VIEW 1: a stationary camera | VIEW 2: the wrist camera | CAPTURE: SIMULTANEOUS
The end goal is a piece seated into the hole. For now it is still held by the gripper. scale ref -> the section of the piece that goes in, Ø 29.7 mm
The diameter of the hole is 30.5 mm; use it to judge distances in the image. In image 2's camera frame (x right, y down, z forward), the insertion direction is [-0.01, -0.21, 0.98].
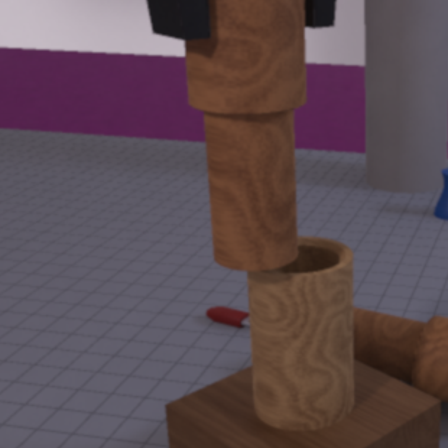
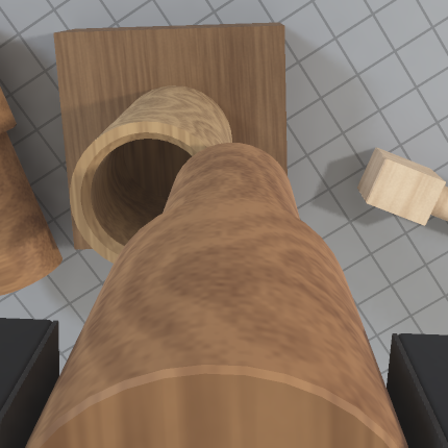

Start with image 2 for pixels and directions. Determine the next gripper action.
Move the piece 2.00 cm left and 0.66 cm farther from the camera. Then push it straight in.
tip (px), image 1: [256, 254]
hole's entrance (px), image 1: [299, 255]
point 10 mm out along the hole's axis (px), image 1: [299, 230]
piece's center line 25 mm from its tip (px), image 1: [252, 187]
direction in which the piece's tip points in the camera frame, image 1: [-0.02, 0.93, 0.36]
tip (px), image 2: [232, 202]
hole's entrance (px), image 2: [149, 199]
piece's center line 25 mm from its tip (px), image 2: [230, 241]
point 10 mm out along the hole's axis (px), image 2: [143, 212]
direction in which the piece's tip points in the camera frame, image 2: [-0.01, -0.21, 0.98]
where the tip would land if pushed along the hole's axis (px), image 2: [232, 193]
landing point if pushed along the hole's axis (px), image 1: [257, 271]
